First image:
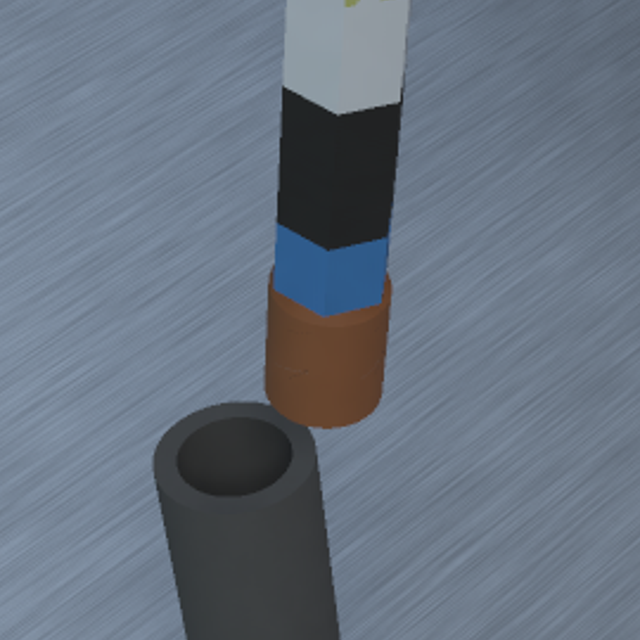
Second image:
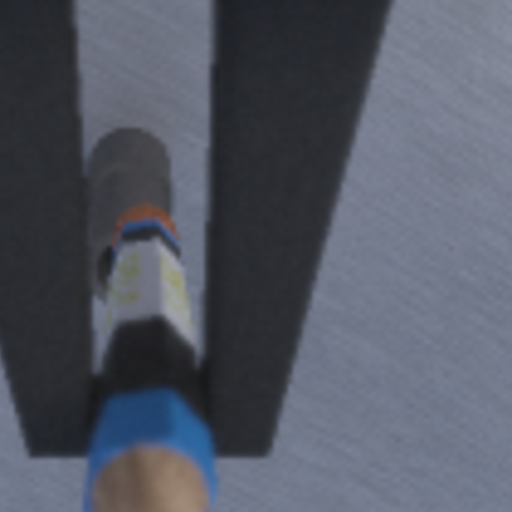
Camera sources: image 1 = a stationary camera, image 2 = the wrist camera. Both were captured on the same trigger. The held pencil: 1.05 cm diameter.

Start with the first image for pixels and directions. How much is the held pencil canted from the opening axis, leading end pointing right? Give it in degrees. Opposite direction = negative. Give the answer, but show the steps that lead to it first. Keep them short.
Leading end at (322, 394)
30 mm back along its center line: (341, 122)
If it were straight, that would be at (288, 112)
The difference has a component of 50.6 px right
At about 12.64 px/mm, that's 50.6 / 12.64 = 4.0 mm
Its rear end leans asin(4.0 / 30) = 8° that way, so its leading end points left
Answer: -8
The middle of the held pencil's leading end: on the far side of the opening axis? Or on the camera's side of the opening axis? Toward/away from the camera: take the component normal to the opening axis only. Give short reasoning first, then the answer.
The first image: leading end at (322, 394), opening at (234, 456)
The second image: leading end at (145, 234), opening at (125, 269)
Let g be the gap along the axis, d the offset away from the first image's camera, and s the offset to the right in the first image
s ≈ 8.8 mm
In the first image it looks 4.3 mm out along the axis: 0.73 g + 0.68 d - 0.02 s = 4.3
In the second image it looks 3.1 mm across the axis (right is positive): -0.9 d - 0.43 s = 3.1
Solving: g = 13.3 mm, d = -7.6 mm
Answer: camera's side
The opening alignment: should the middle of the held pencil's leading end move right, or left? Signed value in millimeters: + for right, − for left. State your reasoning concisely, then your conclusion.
Leading end at (322, 394), opening at (234, 456)
Gap along the axis ≈ 13.1 mm
Pushed straight in, it lands at (335, 500)
Its miss has a component of 93.8 px right
Scale that way ≈ 10.71 px/mm
Offset = 93.8 / 10.71 = 8.8 mm
Answer: -8.8
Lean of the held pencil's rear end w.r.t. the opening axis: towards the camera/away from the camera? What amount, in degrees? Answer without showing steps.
towards, 3 deg
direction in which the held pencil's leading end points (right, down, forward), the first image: [-0.13, 0.64, 0.76]
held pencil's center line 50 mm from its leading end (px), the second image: (146, 293)
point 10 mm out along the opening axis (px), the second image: (125, 288)
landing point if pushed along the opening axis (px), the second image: (145, 212)
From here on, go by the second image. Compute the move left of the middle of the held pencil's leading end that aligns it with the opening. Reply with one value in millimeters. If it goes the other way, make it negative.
3.4
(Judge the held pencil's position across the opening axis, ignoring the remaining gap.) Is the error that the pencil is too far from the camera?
No
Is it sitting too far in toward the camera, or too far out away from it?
Too far in toward the camera
